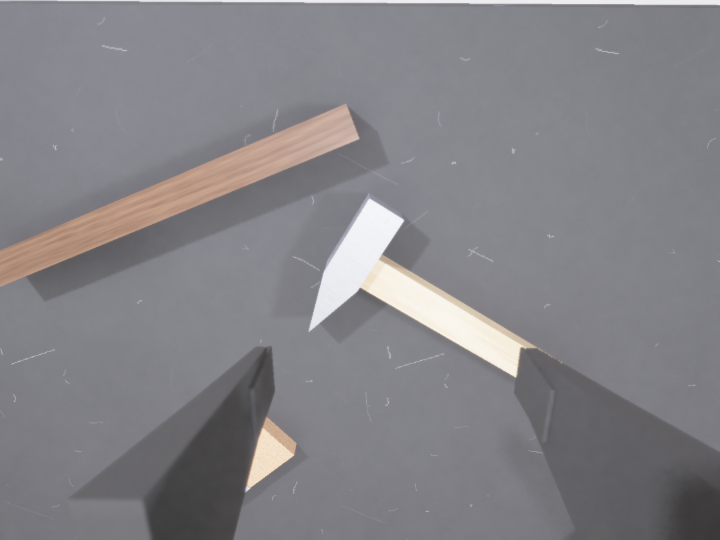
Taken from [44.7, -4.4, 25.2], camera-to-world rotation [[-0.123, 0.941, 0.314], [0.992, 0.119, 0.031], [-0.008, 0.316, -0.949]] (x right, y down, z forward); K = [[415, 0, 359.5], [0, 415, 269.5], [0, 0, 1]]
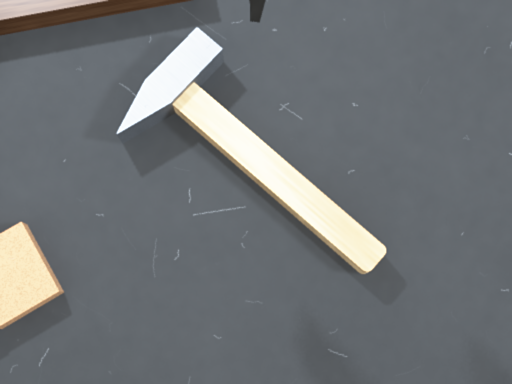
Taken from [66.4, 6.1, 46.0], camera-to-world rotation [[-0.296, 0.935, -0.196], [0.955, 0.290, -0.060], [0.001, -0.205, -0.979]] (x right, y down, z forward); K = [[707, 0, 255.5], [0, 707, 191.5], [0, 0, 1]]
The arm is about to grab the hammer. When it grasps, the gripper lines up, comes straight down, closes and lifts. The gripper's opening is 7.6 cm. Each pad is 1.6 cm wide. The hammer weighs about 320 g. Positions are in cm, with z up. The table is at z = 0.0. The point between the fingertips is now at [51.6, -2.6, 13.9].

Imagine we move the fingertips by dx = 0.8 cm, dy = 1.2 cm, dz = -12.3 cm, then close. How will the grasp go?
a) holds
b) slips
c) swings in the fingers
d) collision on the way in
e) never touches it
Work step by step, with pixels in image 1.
Open fingertips: [334, 271] and [460, 272]
Their height above the table: 1.6 cm
Way in: a finger hits the hammer at [331, 287].
Answer: d
